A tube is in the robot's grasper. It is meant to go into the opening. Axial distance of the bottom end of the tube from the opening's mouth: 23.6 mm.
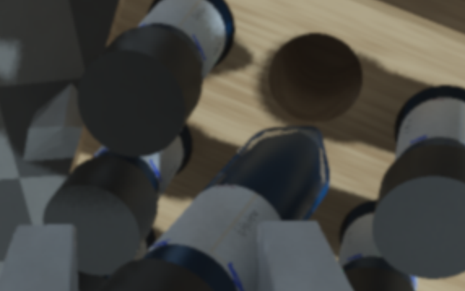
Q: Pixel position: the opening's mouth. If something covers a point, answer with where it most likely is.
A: (314, 78)
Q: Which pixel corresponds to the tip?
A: (311, 136)
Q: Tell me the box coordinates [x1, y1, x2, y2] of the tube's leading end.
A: [300, 125, 322, 146]
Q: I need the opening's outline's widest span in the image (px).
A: 94
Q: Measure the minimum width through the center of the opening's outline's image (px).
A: 89
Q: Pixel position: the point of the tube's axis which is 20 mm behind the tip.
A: (269, 188)
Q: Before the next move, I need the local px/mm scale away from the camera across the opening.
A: 5.1
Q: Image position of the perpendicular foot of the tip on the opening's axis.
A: (294, 128)
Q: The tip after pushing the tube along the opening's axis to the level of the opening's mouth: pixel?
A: (330, 85)
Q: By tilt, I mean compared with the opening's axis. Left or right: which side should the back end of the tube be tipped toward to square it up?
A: Right
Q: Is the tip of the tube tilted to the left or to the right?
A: The tip is tilted to the right.
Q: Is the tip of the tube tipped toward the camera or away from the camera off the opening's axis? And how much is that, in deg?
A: 4° toward
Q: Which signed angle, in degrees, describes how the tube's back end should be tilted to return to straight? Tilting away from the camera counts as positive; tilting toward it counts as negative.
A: -4°
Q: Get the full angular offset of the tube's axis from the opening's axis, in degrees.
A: 10
